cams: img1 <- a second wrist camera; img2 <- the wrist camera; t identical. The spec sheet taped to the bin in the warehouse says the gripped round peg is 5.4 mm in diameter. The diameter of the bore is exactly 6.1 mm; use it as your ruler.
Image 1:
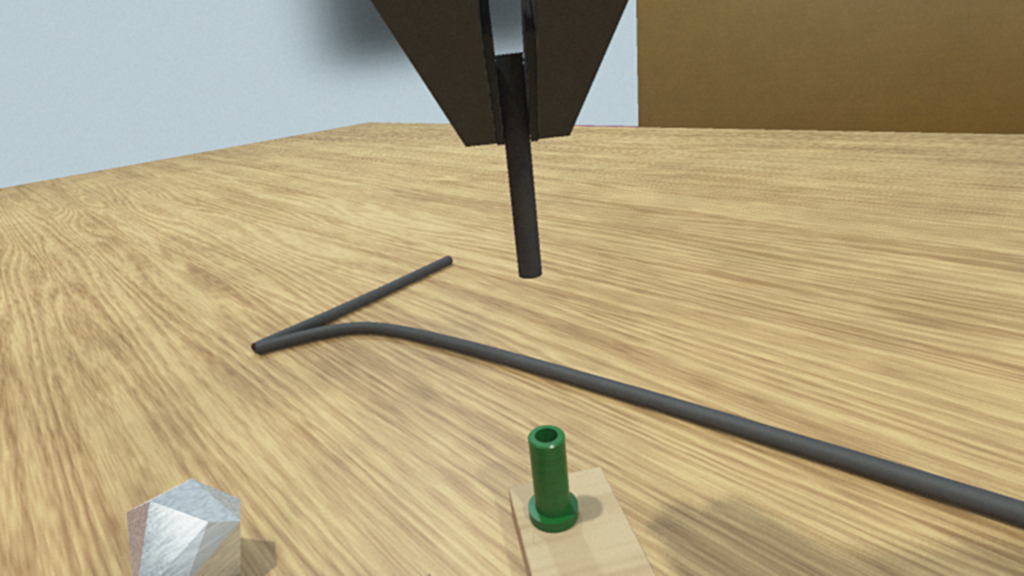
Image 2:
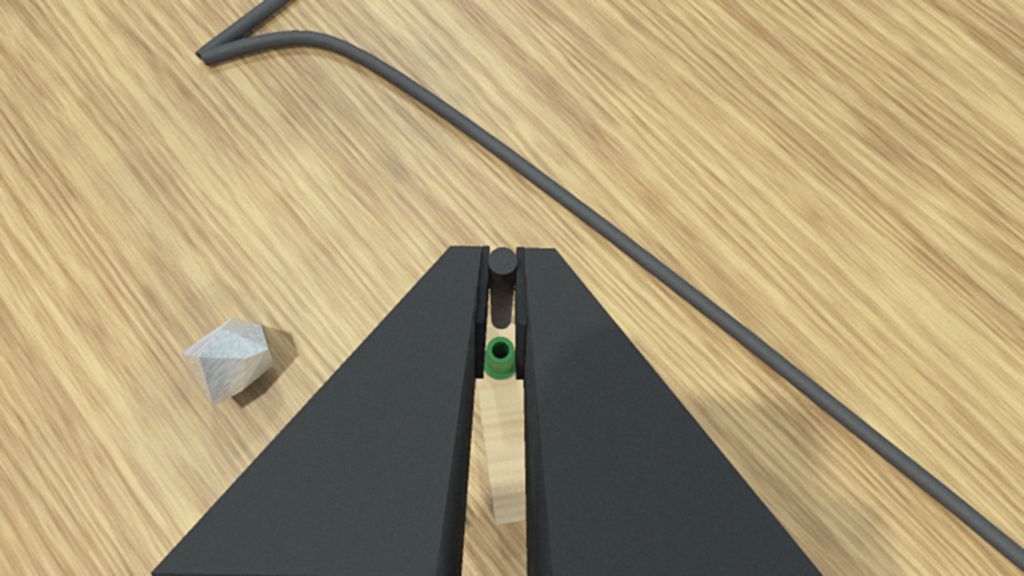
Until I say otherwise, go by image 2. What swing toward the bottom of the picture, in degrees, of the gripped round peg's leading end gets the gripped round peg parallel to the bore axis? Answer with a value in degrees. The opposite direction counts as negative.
0
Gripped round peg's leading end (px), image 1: (530, 274)
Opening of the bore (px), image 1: (546, 435)
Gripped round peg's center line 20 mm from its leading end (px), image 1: (522, 187)
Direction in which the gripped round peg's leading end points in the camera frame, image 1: [0.10, 0.92, 0.38]
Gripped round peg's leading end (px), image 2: (501, 319)
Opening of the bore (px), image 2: (500, 350)
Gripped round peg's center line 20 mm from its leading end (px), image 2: (501, 299)
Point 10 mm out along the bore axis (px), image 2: (500, 344)
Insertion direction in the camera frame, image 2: [-0.02, 0.28, 0.96]
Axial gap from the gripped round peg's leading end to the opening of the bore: 44 mm
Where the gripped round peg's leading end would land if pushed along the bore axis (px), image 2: (500, 349)
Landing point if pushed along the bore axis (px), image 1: (546, 435)
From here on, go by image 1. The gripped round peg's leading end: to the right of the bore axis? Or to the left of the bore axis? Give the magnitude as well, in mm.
0 mm
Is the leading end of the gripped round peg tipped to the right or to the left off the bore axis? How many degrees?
0°
